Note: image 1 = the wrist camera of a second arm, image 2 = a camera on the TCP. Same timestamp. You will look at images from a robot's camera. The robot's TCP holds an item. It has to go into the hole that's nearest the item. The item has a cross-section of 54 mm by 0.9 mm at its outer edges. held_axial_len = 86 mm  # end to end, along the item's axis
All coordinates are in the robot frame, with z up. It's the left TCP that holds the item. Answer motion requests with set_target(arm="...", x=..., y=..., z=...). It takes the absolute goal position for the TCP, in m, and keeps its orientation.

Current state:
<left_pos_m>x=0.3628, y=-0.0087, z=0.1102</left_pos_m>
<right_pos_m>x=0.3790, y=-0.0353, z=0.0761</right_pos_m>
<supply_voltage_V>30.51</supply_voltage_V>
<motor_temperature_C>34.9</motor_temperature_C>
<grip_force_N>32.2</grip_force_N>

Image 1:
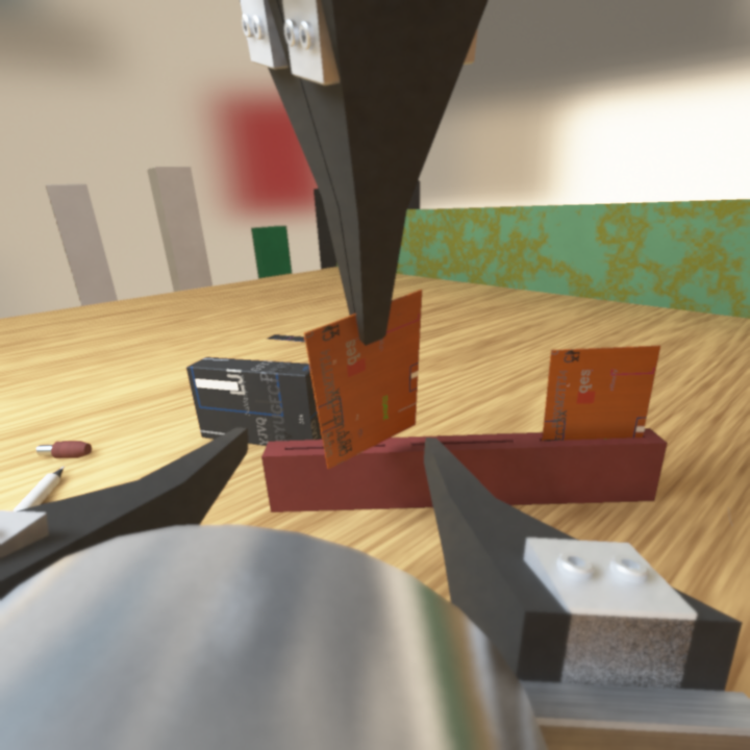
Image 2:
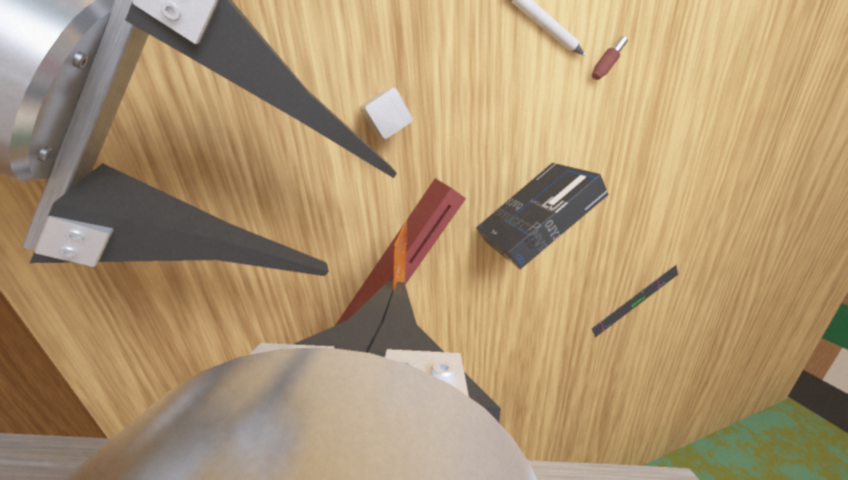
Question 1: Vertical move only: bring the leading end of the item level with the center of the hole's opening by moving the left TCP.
set_target(arm="left", x=0.3628, y=-0.0087, z=0.1044)
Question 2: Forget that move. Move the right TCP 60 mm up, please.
set_target(arm="right", x=0.3790, y=-0.0353, z=0.1361)
